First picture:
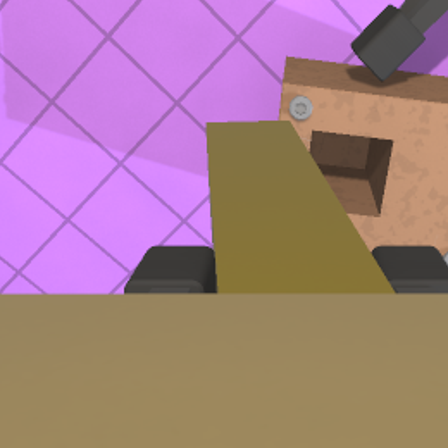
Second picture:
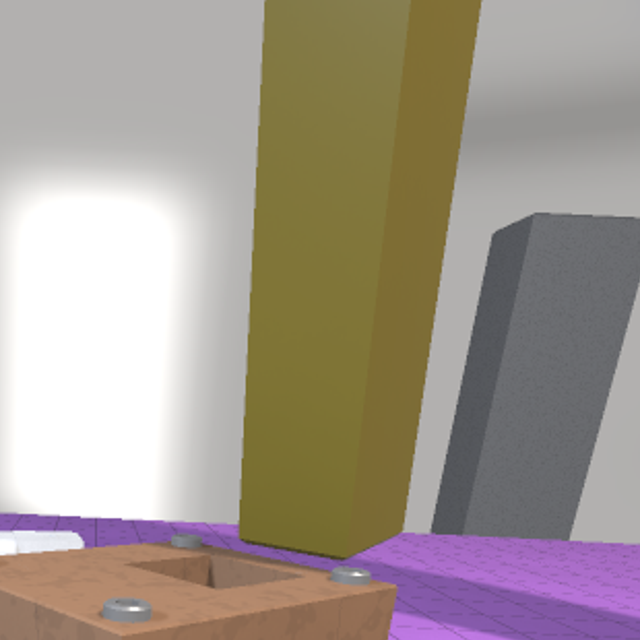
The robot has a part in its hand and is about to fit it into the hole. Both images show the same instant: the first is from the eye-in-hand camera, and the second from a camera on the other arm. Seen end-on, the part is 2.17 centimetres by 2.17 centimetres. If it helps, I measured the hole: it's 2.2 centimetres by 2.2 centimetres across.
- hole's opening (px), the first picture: [346, 174]
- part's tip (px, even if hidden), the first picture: [248, 161]
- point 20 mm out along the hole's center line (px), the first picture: [351, 197]
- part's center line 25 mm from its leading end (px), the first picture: [256, 188]
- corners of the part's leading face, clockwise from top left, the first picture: [209, 125], [285, 123], [285, 195], [213, 198]
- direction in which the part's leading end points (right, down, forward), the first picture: [-0.13, -0.40, 0.91]
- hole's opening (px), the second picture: [213, 570]
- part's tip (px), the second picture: [319, 540]
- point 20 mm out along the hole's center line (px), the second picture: [227, 447]
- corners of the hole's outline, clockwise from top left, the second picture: [122, 563], [210, 554], [307, 576], [218, 589]
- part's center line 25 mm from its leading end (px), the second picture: [333, 398]
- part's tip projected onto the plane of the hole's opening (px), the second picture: [316, 560]
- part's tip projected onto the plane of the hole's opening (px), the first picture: [249, 157]
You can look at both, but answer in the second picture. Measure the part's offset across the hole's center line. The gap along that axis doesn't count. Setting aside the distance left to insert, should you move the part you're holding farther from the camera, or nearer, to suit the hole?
Nearer
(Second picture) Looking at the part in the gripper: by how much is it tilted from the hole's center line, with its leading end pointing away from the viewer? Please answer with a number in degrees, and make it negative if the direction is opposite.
7
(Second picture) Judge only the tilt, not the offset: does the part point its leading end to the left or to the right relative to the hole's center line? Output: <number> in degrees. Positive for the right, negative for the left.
4
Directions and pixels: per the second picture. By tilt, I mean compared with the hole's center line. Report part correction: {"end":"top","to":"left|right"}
{"end":"top","to":"right"}
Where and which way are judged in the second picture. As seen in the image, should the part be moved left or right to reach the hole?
Left
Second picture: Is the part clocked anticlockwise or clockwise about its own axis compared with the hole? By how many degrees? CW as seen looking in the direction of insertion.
7 deg anticlockwise
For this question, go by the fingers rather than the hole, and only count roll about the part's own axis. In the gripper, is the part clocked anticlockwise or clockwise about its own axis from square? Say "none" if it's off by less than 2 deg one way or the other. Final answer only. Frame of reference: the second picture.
none
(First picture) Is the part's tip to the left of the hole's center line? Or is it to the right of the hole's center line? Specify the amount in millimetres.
26.5 mm left
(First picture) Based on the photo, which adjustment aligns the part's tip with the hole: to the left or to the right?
right
